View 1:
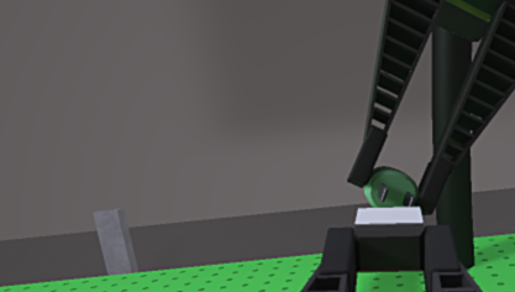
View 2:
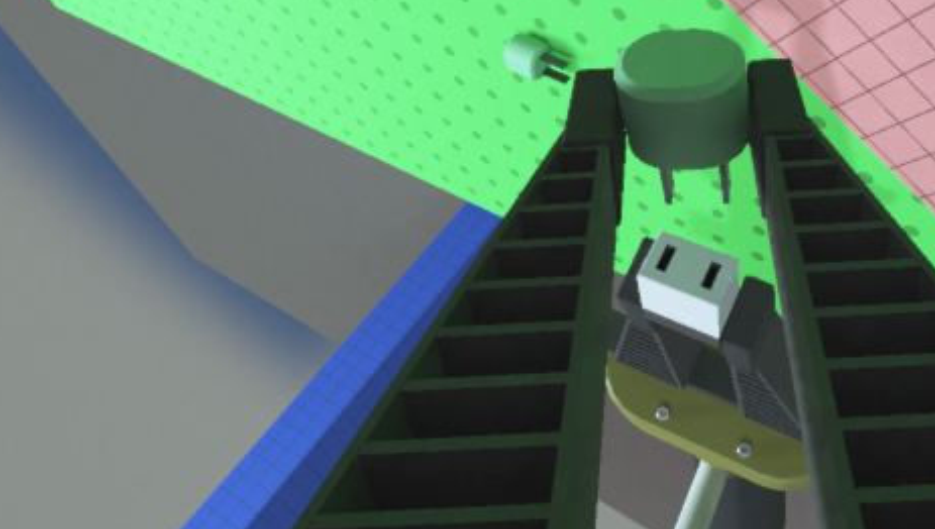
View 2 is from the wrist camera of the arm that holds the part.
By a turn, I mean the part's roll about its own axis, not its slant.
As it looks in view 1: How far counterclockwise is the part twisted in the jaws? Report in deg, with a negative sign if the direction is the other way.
6
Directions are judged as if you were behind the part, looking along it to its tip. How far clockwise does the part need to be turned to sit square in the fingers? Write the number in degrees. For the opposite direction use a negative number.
-6
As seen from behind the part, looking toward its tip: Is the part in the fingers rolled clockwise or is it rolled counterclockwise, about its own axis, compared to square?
Clockwise
